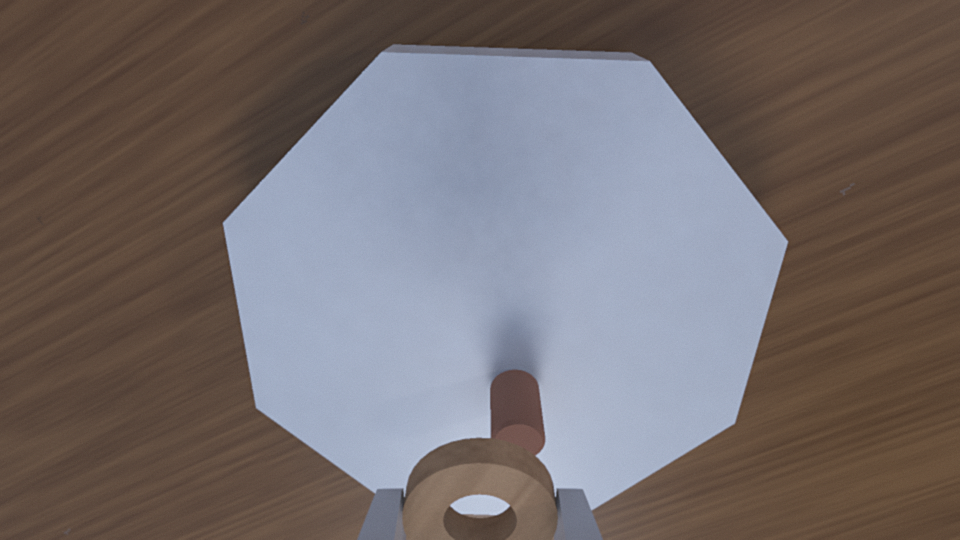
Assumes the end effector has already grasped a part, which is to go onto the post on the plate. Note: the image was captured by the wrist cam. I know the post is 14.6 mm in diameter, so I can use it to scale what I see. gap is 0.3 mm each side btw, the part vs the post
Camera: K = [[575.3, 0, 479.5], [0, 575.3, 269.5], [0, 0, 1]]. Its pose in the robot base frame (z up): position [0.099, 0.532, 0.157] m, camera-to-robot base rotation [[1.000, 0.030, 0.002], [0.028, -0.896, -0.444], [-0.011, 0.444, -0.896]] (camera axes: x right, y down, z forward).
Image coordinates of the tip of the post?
(518, 442)

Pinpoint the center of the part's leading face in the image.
(480, 493)

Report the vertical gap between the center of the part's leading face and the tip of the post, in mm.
24.9

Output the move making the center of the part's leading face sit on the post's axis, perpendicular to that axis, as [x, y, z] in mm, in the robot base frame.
[10.0, -8.5, 0.0]

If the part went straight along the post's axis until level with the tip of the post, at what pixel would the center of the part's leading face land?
(481, 416)

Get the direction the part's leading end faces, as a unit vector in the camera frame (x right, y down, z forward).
[0.00, -0.44, 0.90]

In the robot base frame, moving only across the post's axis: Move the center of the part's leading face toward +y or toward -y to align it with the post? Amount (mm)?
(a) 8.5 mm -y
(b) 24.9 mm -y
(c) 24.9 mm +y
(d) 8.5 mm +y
a

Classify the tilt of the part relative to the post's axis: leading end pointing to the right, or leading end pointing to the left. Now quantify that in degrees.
0.5° left

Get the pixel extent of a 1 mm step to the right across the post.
3.8

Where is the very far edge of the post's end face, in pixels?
(518, 460)

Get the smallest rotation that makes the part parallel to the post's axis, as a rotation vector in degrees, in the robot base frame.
[0, 0, 0]

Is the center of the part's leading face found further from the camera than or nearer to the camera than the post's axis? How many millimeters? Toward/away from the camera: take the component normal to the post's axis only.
9.2 mm nearer

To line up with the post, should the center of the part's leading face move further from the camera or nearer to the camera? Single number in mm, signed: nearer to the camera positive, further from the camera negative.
-9.2
